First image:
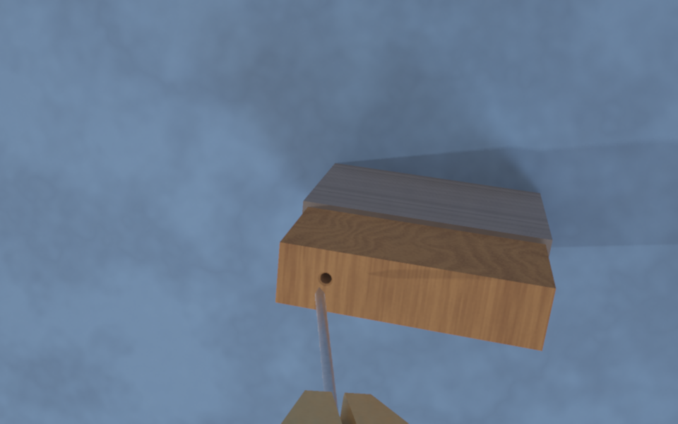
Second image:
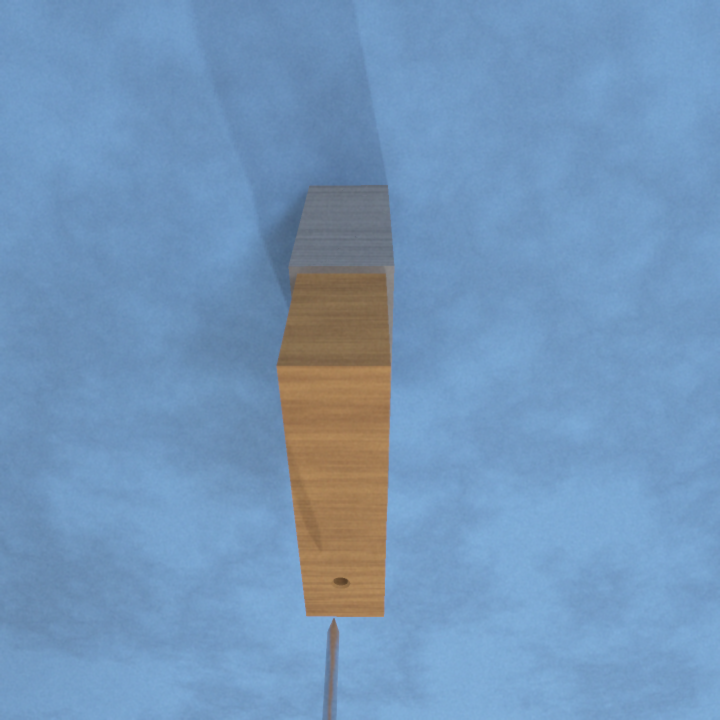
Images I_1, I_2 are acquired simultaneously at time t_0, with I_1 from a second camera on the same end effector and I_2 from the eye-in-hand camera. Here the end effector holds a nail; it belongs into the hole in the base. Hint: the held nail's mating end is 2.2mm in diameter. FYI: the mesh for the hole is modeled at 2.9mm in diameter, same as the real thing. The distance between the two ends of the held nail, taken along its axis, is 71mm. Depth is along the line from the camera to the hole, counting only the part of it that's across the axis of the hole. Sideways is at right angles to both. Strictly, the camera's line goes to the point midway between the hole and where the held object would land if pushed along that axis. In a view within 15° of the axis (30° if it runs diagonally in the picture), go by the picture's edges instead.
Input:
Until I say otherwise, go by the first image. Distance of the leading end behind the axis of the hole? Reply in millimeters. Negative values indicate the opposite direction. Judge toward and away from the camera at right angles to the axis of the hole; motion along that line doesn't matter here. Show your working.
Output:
The first image: leading end at (319, 287), hole at (325, 279)
The second image: leading end at (333, 618), hole at (340, 583)
Let g be the gap along the axis, d the offset away from the first image's camera, and s the offset to the right in the first image
s ≈ -0.3 mm
In the first image it looks 2.5 mm out along the axis: 0.45 g + 0.89 d = 2.5
In the second image it looks 6.2 mm out along the axis: 0.84 g + 0.16 d - 0.51 s = 6.2
Solving: g = 7.4 mm, d = -0.9 mm
Answer: -0.9
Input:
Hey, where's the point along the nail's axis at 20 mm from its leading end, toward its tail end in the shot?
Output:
(323, 332)
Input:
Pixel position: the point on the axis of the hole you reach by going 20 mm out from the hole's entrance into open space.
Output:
(305, 315)
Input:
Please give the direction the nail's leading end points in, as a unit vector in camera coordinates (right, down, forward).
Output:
[-0.08, -0.36, 0.93]
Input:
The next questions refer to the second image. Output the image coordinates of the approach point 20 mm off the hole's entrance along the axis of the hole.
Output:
(335, 690)
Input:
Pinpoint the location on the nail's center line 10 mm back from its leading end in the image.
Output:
(331, 664)
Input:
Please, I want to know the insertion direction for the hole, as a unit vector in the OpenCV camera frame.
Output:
[0.02, -0.58, 0.82]
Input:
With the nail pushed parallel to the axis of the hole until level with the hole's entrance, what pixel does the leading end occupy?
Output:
(335, 583)
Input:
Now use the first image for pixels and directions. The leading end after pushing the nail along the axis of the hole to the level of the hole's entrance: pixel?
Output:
(325, 275)
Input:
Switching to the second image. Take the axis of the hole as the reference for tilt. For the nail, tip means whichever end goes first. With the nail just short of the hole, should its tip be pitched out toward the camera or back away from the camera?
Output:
Out toward the camera
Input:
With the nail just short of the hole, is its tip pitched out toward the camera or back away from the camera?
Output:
Back away from the camera
